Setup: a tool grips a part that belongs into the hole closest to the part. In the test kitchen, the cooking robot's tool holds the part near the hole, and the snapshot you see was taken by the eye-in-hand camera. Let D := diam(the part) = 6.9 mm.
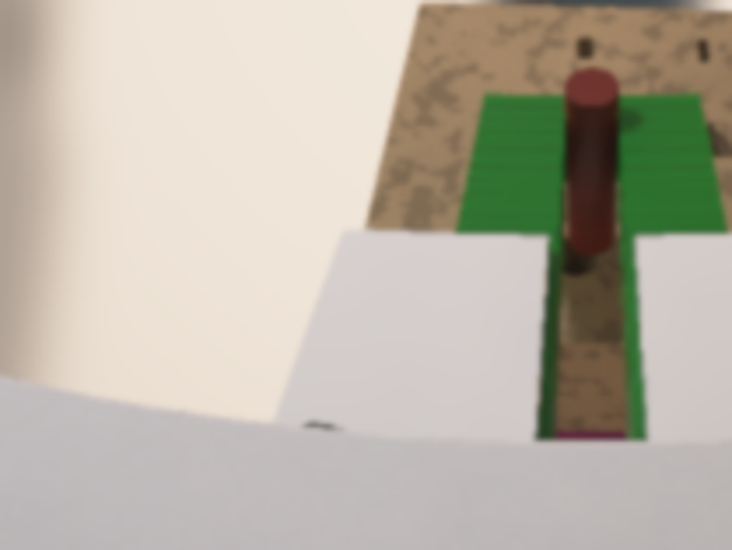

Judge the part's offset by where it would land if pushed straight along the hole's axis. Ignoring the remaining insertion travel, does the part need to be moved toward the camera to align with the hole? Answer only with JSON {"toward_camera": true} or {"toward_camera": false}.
{"toward_camera": true}
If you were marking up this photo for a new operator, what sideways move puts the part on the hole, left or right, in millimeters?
Left, 2.4 mm
